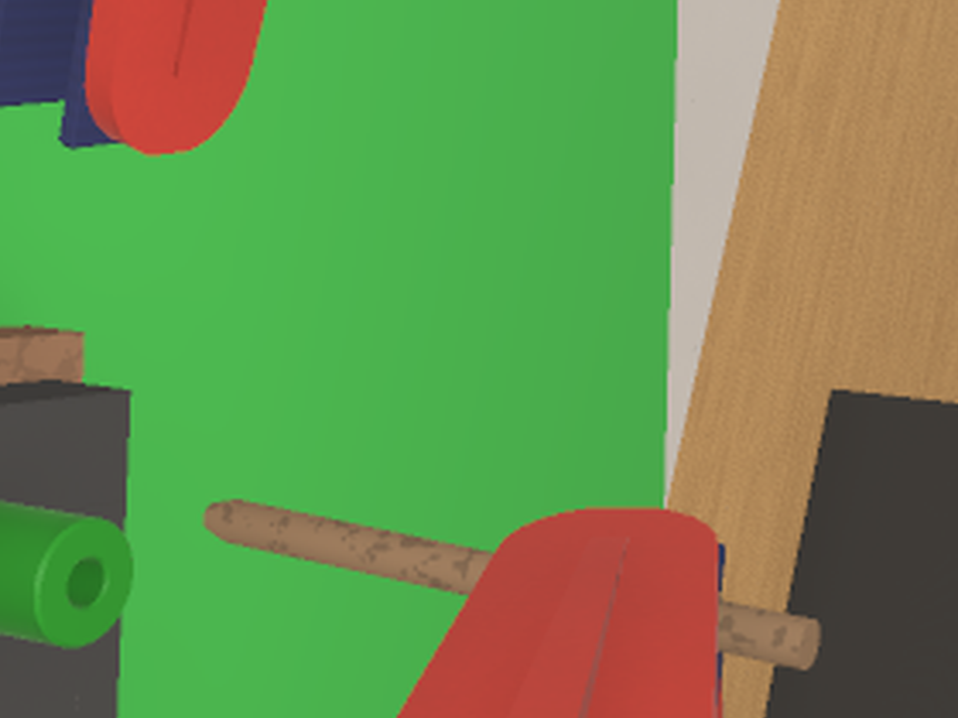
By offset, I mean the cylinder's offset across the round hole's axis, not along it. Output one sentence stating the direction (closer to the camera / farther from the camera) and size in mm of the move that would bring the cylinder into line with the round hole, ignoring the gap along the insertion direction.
Move it 2 mm closer to the camera.
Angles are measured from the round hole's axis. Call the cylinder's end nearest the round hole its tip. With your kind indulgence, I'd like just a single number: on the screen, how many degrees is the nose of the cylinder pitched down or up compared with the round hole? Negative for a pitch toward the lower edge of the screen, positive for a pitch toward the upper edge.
+2°
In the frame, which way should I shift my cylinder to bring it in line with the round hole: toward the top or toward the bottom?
bottom
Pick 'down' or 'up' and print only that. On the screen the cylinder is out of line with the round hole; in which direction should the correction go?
down
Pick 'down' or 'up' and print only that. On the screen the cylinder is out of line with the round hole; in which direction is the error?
up
